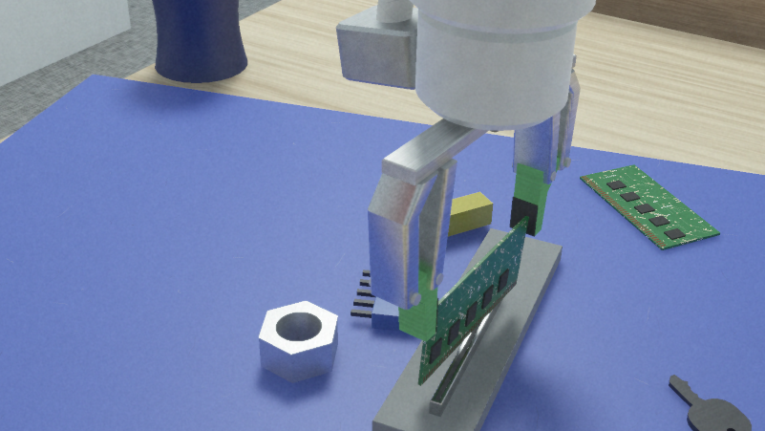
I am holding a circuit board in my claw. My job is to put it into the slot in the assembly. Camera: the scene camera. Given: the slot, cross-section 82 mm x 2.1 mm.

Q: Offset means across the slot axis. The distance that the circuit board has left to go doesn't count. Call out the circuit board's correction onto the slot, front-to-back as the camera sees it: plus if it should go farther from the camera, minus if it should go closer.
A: -2.2 mm
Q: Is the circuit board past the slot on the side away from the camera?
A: Yes
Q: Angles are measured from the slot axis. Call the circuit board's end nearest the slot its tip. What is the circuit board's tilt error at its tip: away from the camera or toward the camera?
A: The tip is off by 4° away from the camera.
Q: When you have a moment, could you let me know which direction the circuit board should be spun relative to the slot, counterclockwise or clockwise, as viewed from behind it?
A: Counterclockwise
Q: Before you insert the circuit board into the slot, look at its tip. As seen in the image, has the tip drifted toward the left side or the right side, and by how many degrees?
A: The left side, 3 degrees
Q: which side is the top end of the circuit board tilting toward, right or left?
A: right
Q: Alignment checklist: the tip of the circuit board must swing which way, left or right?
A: right
